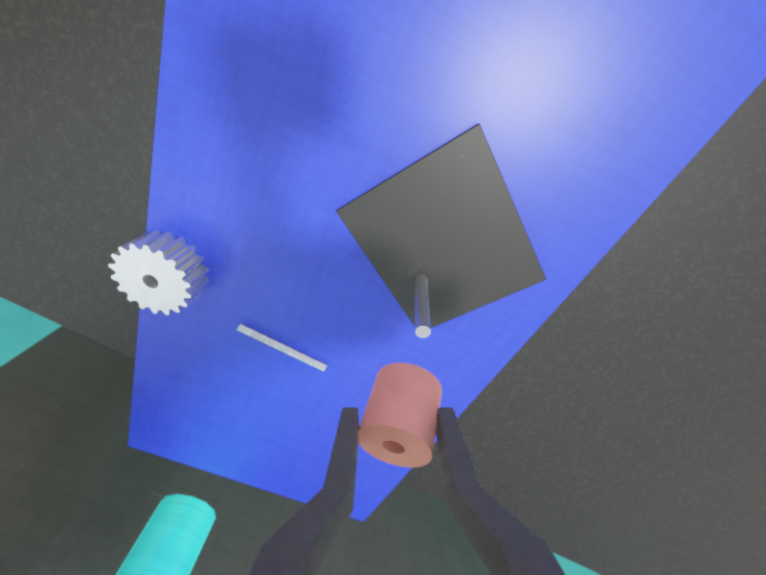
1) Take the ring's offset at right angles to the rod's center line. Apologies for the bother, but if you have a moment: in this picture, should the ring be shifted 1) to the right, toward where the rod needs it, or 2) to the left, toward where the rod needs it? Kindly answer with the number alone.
1
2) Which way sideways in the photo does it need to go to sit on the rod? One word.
right
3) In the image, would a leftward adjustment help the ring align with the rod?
No
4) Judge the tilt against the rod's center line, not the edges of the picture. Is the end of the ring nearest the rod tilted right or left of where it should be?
right
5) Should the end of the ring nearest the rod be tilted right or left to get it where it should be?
left
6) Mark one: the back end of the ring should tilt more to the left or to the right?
right
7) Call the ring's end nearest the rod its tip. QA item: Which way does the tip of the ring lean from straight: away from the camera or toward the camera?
The tip leans 8° toward the camera.
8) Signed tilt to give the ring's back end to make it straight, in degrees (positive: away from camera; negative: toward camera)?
-8°
